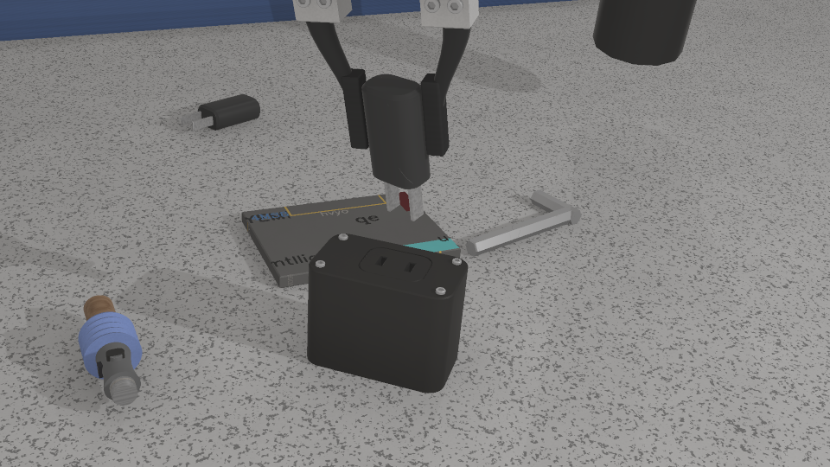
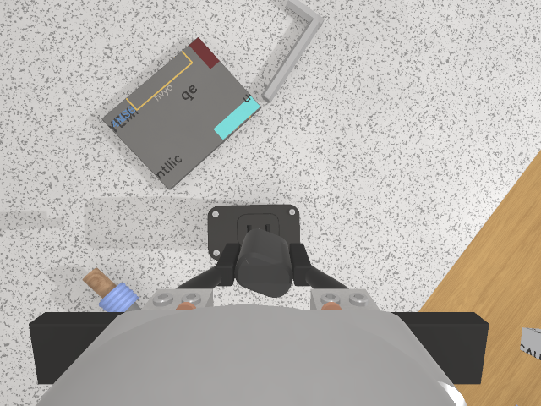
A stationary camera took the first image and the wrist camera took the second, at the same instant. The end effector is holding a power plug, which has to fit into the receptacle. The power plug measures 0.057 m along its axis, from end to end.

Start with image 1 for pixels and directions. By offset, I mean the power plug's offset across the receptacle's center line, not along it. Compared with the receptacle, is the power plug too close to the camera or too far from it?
Too close
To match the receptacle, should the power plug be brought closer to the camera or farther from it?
Farther
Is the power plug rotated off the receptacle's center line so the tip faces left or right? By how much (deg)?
Right, 9 degrees
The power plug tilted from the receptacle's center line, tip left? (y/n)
No
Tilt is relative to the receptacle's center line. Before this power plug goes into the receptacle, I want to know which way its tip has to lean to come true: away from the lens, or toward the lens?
Toward the lens
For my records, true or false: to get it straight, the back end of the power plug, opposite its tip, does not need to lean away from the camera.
False
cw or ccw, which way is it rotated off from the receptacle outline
cw
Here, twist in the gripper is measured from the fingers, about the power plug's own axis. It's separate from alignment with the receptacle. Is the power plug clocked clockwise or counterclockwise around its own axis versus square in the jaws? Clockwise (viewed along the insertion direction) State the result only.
Clockwise
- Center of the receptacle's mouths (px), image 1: (395, 263)
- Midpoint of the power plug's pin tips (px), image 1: (405, 213)
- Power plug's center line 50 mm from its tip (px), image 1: (393, 102)
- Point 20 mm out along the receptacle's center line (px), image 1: (398, 222)
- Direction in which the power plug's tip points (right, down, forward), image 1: [0.08, 0.81, 0.58]
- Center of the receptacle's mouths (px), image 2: (258, 230)
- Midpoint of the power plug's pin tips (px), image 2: (265, 236)
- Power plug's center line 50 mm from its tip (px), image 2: (264, 269)
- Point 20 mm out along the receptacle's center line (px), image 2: (260, 233)
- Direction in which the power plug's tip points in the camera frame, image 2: [0.00, -0.17, 0.99]
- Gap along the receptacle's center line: 25 mm
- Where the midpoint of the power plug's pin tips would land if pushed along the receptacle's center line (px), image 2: (262, 232)
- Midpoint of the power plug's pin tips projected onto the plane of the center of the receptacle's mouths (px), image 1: (401, 266)
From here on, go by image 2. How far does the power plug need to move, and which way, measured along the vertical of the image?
1 mm toward the top
